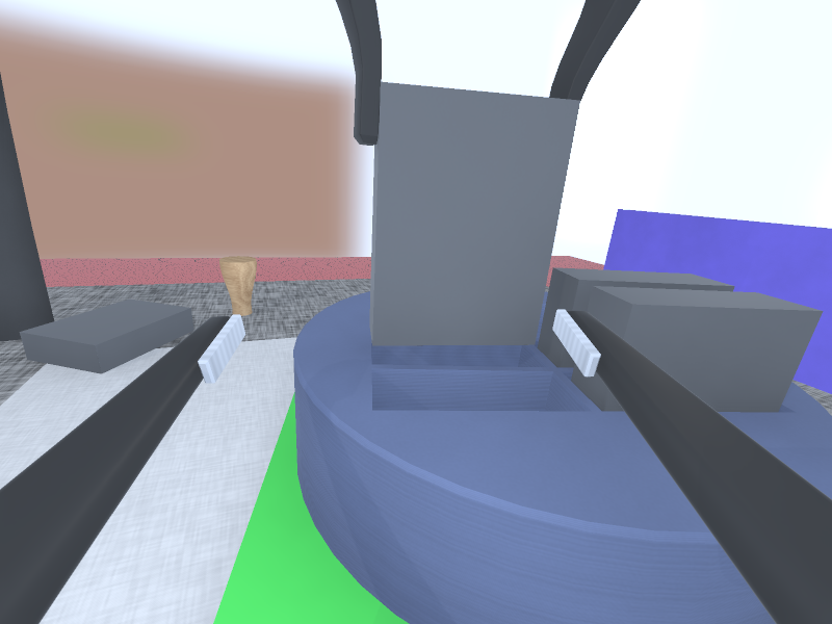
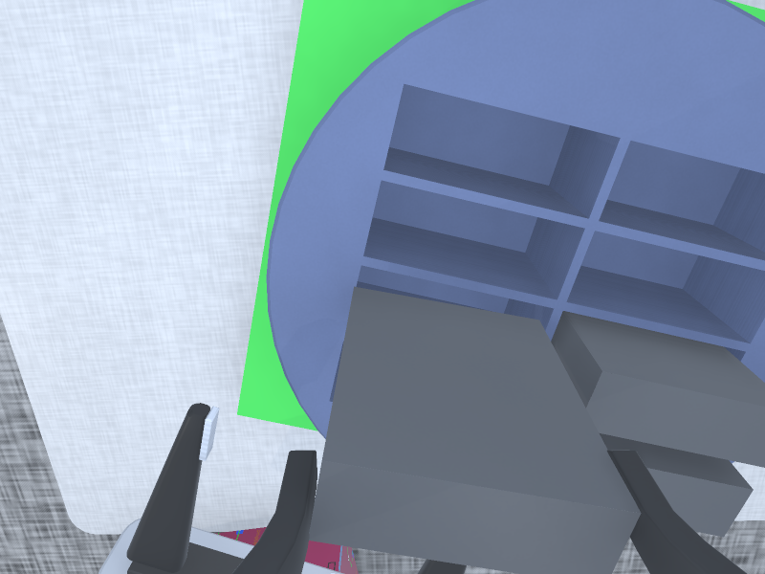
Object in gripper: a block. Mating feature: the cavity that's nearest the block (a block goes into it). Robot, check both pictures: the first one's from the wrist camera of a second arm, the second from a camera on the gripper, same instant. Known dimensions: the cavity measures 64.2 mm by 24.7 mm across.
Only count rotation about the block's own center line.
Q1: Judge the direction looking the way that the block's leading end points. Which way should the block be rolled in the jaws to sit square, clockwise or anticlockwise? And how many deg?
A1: anticlockwise, 10.4 degrees
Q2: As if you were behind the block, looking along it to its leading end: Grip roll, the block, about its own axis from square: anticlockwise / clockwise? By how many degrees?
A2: clockwise, 10.4 degrees
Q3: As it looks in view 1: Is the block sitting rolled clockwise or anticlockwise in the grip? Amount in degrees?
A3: clockwise, 10.4 degrees
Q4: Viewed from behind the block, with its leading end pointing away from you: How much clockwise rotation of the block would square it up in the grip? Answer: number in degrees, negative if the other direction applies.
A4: -10.4
